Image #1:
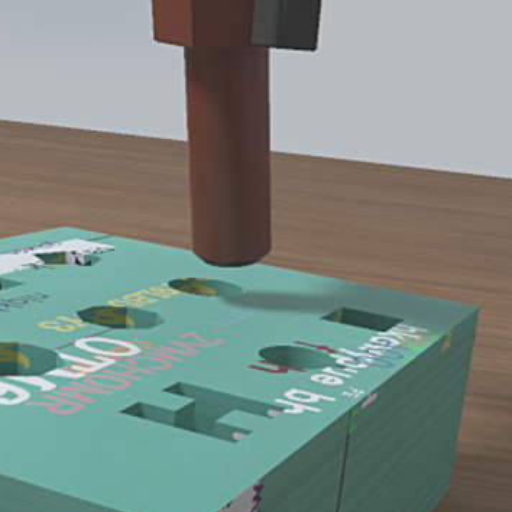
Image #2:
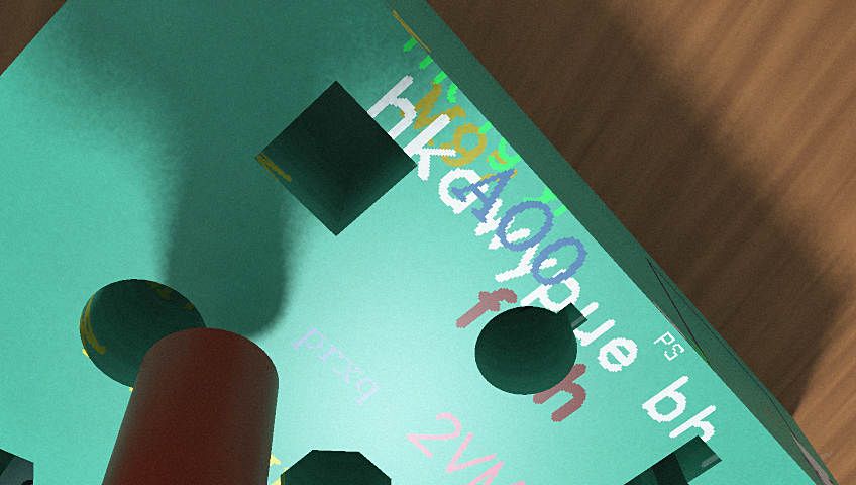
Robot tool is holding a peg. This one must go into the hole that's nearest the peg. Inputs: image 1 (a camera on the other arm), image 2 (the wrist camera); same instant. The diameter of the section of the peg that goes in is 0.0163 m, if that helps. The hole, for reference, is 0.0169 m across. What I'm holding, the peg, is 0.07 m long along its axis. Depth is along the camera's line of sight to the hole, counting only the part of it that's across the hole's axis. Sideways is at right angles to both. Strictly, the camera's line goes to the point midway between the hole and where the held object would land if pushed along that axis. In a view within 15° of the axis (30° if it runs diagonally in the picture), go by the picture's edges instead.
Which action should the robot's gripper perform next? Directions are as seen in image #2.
Tilt the peg's tail end 8.3° left and 6.1° towards the camera, pivoting on its tip. Move the peg 9.4 mm left and 6.0 mm away from the camera. Then push it straight in.
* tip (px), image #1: (232, 258)
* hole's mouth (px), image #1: (206, 287)
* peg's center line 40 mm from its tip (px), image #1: (226, 57)
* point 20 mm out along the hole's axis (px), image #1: (215, 194)
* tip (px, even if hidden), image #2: (212, 369)
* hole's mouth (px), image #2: (144, 336)
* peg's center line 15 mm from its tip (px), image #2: (191, 464)
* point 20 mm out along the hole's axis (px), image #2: (86, 428)
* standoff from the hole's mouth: 8.9 mm
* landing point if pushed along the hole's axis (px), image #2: (228, 333)
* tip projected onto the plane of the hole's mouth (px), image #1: (227, 300)
